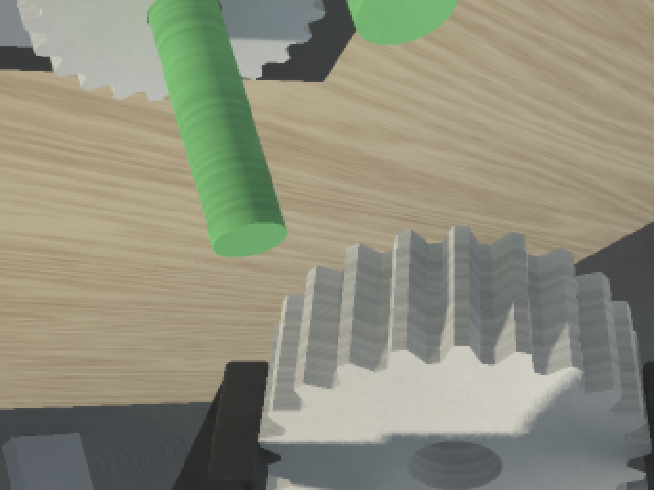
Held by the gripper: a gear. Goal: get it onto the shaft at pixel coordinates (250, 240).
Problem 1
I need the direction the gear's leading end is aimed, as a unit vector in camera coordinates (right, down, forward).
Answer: [0.00, -0.83, 0.56]
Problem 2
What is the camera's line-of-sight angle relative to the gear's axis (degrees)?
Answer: 52°
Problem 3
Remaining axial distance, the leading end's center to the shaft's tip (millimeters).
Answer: 30.3 mm
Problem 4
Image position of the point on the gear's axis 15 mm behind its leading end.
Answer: (454, 449)
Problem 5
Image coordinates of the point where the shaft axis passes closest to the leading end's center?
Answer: (303, 424)
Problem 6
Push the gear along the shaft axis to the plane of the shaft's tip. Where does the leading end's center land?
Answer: (390, 157)
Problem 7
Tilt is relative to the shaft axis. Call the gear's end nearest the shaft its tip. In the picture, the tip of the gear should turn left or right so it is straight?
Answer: left
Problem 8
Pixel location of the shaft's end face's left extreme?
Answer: (213, 251)
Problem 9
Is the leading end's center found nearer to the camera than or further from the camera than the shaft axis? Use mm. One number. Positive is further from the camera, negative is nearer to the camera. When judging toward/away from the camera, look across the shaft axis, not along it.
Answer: -13.9
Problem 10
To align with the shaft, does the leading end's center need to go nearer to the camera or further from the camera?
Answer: Further
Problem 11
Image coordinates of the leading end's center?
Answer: (455, 355)
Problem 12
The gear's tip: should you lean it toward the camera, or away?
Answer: toward
